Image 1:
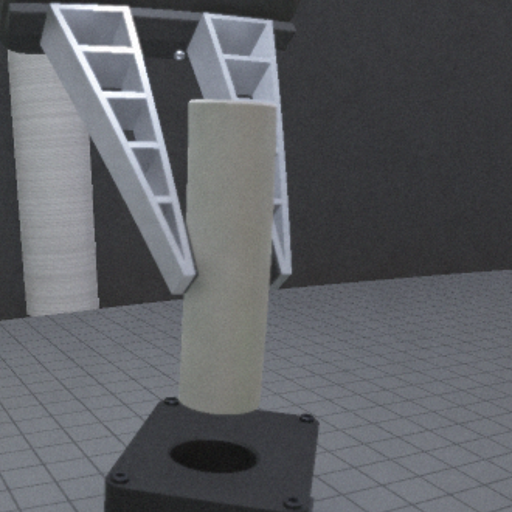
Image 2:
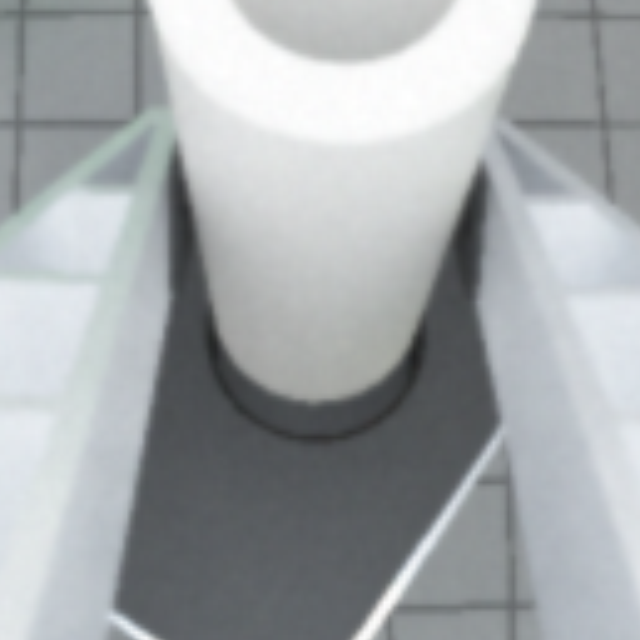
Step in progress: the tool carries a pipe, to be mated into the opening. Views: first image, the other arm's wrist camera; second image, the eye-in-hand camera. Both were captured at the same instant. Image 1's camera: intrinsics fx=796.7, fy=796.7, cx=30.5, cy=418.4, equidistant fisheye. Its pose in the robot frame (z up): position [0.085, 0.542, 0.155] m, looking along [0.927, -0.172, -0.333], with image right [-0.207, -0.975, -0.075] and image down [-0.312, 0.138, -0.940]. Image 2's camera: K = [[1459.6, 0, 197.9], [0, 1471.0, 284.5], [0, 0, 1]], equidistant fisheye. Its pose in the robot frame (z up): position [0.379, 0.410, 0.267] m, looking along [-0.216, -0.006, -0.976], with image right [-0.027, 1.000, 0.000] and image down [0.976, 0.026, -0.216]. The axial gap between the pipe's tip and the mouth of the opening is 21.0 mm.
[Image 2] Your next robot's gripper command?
It's lined up and straight, so push it straight in.
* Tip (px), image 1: (219, 400)
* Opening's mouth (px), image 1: (213, 453)
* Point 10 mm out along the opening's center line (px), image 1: (216, 428)
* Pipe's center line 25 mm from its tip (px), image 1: (223, 333)
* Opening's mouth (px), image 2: (316, 331)
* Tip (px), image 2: (316, 299)
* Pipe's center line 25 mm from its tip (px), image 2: (320, 250)
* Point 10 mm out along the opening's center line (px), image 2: (317, 316)
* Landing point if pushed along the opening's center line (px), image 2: (313, 332)
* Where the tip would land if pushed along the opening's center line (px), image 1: (214, 453)
